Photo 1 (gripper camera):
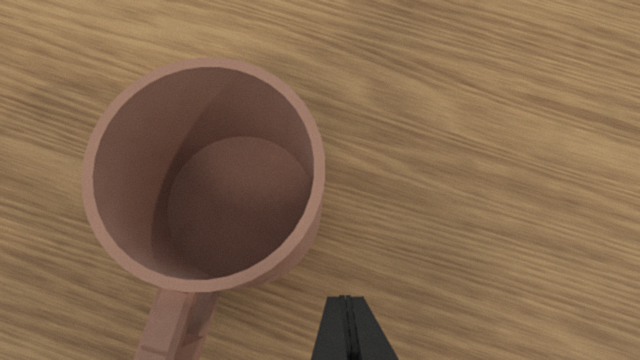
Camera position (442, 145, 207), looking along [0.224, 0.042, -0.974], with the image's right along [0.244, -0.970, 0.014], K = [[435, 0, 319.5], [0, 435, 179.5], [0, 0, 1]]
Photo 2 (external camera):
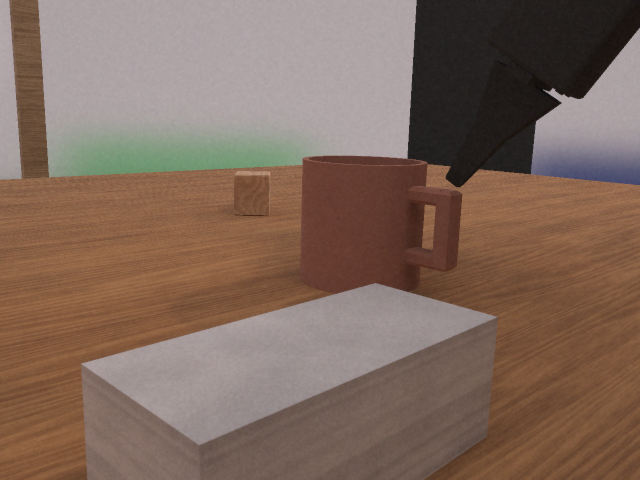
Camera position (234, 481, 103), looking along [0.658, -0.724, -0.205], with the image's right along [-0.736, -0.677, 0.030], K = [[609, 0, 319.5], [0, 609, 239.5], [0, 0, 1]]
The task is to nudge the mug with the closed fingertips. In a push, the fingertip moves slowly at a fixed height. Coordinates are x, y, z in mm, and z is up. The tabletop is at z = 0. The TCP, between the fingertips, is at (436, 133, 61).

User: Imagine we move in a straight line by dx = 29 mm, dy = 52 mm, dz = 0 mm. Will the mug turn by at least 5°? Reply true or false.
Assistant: true

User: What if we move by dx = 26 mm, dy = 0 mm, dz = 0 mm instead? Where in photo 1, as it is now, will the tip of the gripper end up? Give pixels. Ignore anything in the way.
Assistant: (362, 229)
